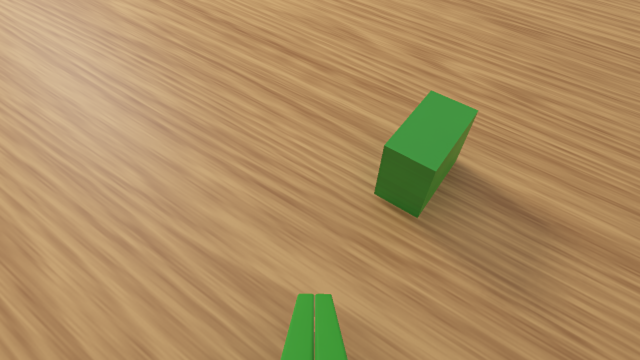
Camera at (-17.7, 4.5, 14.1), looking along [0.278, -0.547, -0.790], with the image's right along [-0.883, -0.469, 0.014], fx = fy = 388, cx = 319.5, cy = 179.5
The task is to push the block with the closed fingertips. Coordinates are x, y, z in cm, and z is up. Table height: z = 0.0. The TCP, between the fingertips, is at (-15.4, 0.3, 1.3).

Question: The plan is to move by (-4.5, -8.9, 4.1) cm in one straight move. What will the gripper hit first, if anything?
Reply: Nothing
